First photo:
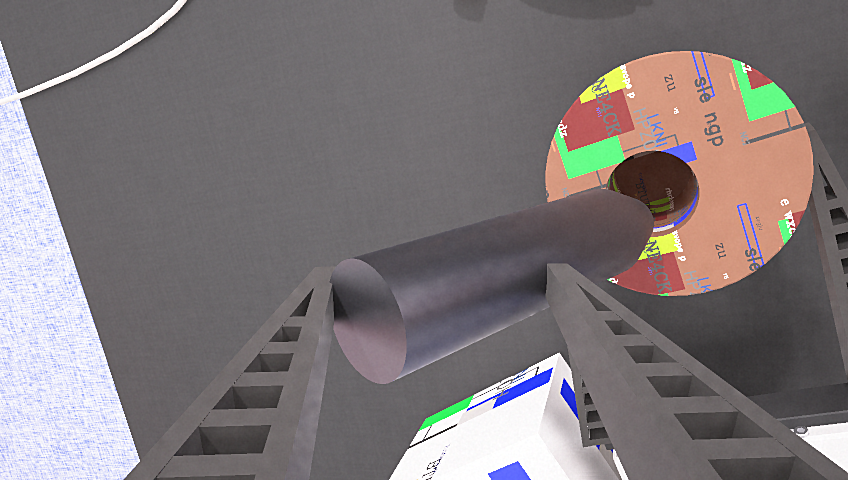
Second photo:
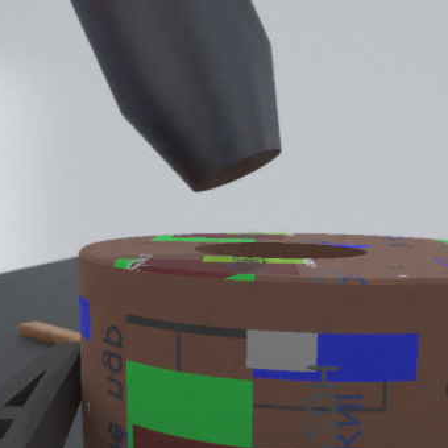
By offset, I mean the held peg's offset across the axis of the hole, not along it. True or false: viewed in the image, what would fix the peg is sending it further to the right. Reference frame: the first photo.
True
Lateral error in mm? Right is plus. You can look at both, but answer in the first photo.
-5.1 mm
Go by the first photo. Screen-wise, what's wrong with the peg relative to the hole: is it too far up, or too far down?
It's too far down on the screen.
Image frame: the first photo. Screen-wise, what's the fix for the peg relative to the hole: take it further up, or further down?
Take it further up on the screen.
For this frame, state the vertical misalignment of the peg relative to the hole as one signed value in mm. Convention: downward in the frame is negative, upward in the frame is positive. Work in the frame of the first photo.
-6.3 mm
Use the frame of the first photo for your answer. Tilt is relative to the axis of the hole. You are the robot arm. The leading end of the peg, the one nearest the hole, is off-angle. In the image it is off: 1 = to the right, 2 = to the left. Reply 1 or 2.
1
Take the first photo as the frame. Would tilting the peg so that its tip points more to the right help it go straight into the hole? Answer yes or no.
no
